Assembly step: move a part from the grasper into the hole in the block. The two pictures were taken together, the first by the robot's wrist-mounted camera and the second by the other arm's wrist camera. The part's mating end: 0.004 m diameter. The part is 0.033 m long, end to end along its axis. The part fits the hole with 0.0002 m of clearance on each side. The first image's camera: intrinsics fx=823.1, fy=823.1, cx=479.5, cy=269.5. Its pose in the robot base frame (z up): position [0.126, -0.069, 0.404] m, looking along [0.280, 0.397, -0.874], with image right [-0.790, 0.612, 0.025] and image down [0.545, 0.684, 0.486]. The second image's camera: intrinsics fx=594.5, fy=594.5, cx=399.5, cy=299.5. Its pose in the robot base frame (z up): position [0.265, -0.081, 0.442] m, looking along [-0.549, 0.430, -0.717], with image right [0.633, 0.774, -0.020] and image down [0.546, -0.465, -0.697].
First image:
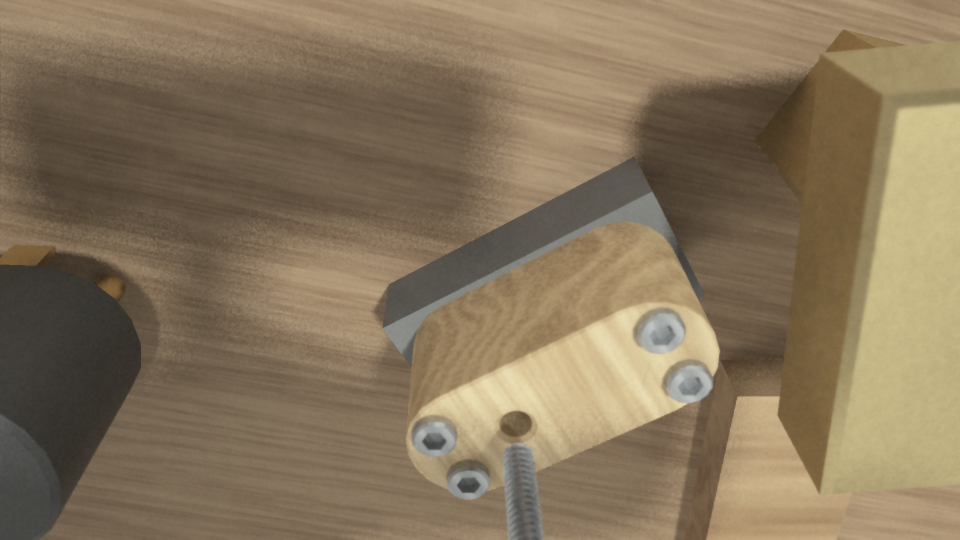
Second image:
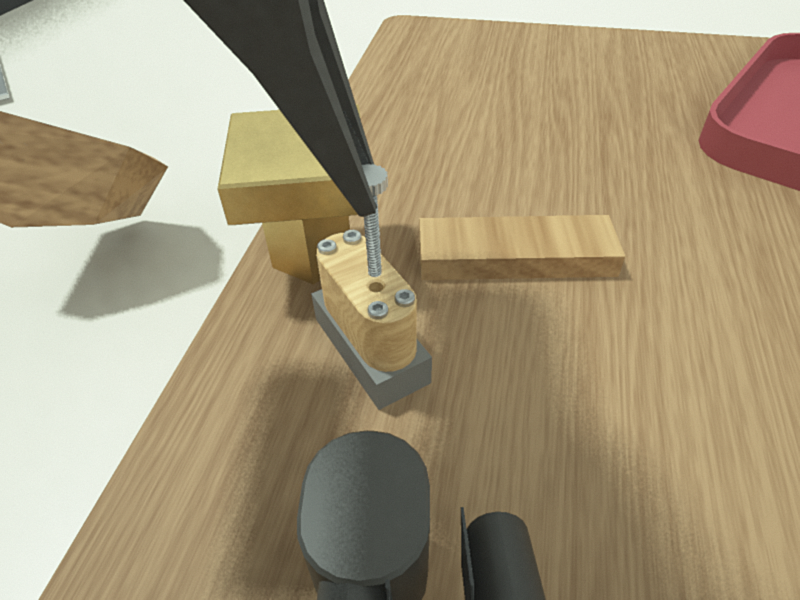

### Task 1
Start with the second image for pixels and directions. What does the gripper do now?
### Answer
It's lined up and straight, so slide it straight in.
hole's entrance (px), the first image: (516, 427)
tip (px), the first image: (518, 453)
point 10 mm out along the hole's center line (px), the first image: (521, 482)
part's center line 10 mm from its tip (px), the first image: (523, 513)
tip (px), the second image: (374, 273)
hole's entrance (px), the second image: (375, 285)
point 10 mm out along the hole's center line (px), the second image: (374, 260)
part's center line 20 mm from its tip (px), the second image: (371, 217)
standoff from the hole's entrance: 5 mm
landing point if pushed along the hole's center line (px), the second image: (375, 285)
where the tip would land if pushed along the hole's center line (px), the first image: (515, 427)
